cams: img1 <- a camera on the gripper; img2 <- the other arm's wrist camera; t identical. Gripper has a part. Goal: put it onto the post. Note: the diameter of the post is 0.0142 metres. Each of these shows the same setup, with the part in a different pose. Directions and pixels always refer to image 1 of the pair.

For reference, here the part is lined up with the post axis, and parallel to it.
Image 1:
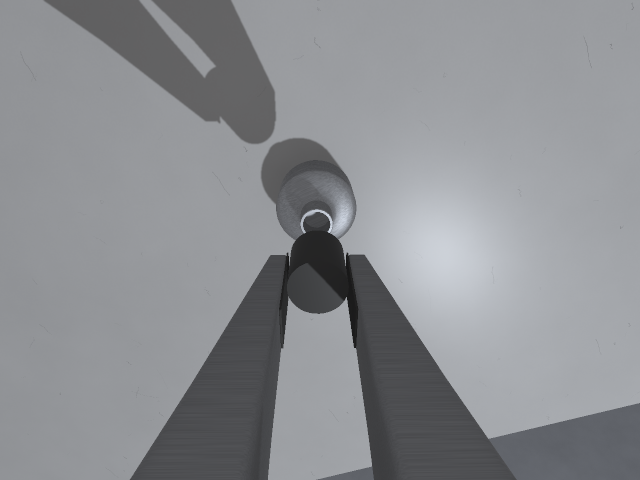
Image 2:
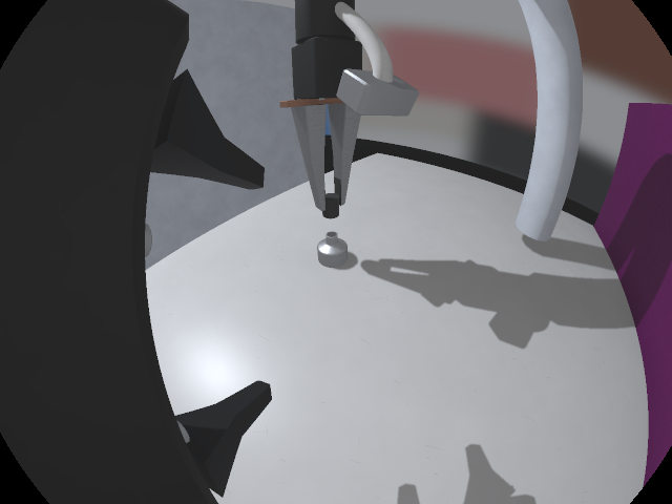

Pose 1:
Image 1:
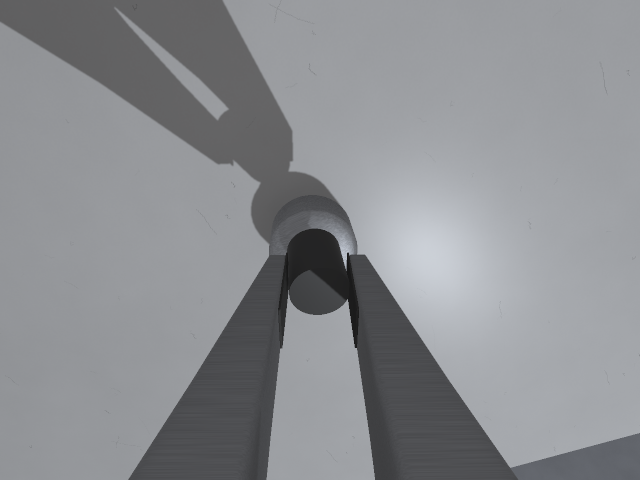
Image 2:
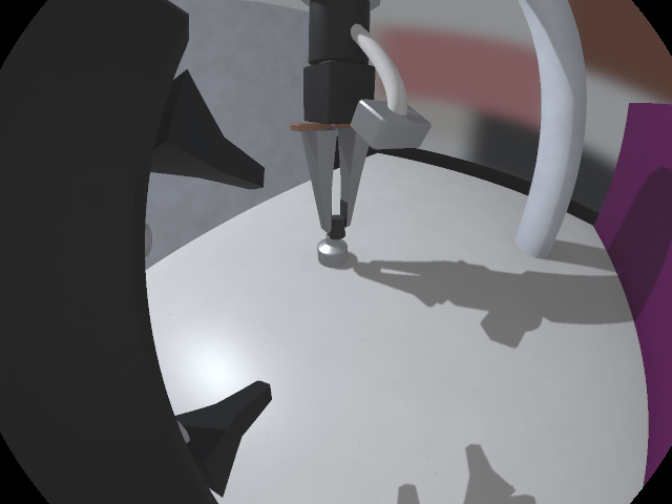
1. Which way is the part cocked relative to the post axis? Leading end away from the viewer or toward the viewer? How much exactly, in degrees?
8° toward
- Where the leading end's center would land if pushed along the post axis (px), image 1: [312, 246]

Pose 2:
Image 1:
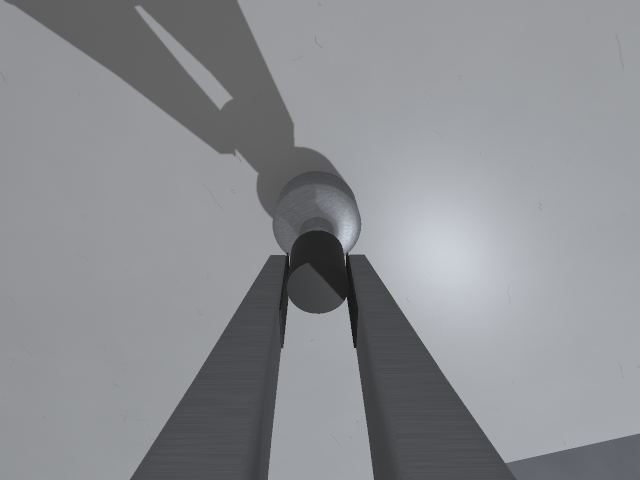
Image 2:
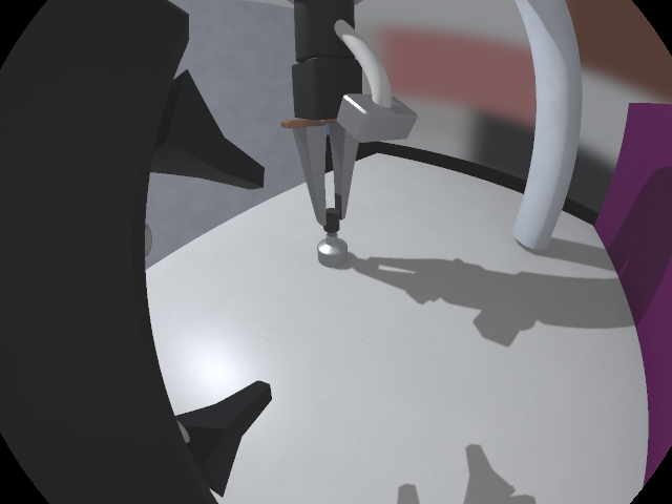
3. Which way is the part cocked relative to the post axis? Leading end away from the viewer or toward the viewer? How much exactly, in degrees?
0°
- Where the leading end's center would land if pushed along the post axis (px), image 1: [317, 243]

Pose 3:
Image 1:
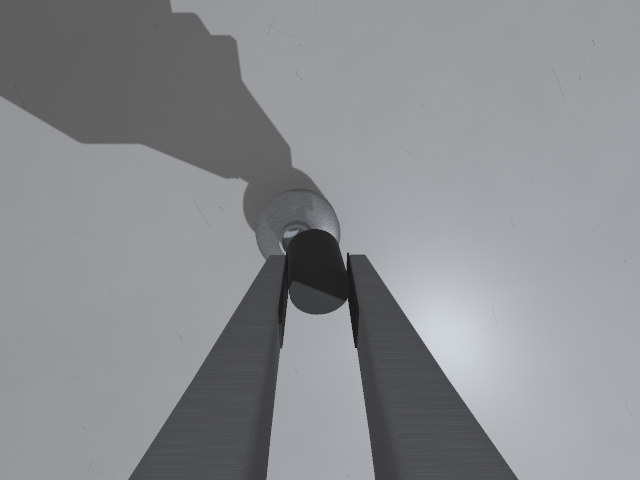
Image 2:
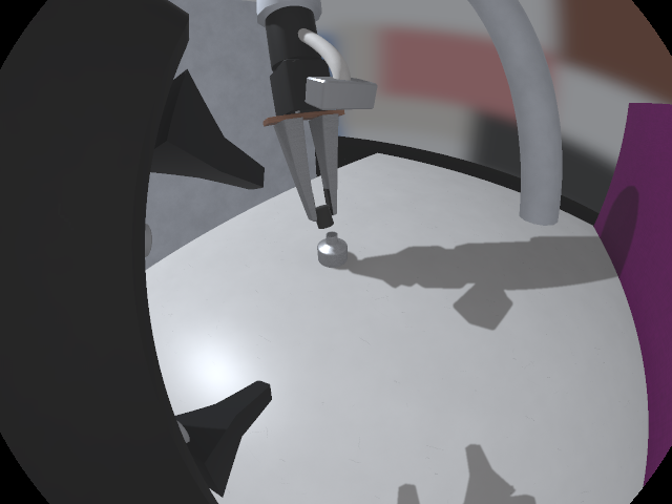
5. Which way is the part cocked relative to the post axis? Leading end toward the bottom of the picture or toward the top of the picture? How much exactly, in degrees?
19° up
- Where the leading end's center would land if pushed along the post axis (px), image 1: [313, 243]

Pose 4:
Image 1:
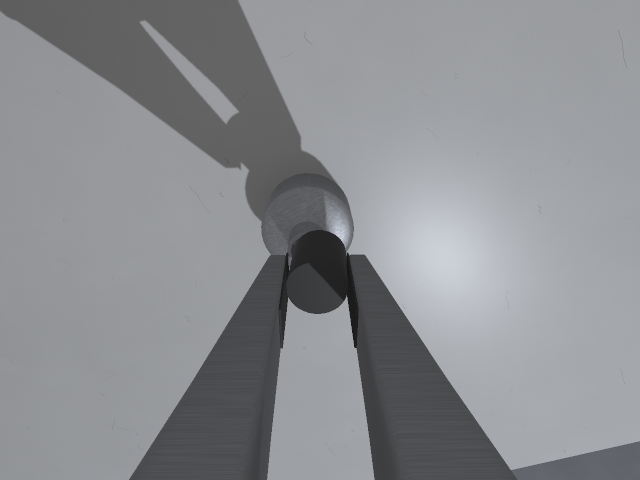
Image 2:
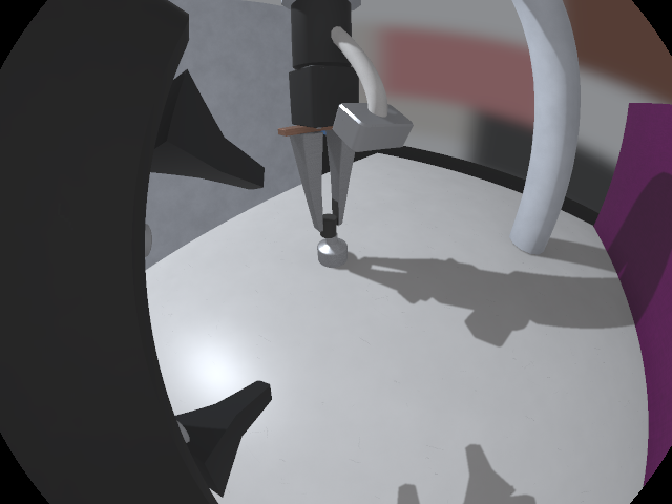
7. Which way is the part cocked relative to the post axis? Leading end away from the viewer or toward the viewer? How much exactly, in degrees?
1° toward
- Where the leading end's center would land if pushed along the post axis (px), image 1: [319, 251]

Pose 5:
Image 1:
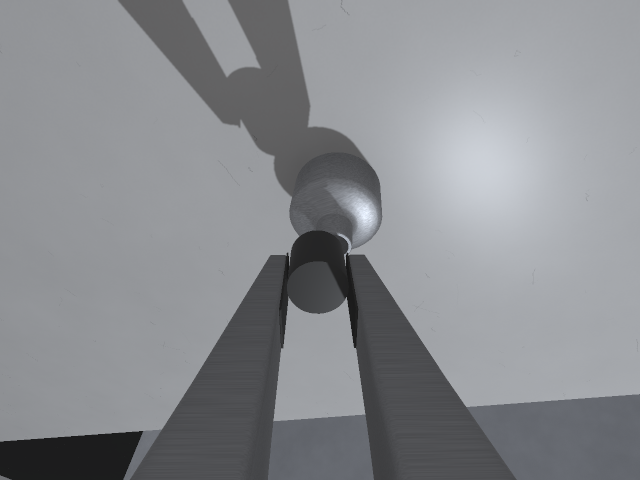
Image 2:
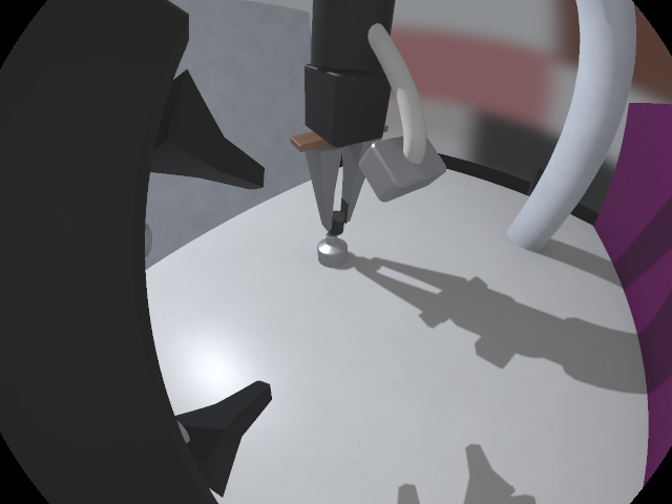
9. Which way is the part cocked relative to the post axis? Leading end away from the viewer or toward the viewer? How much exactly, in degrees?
17° away
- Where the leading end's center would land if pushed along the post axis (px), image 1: [318, 245]
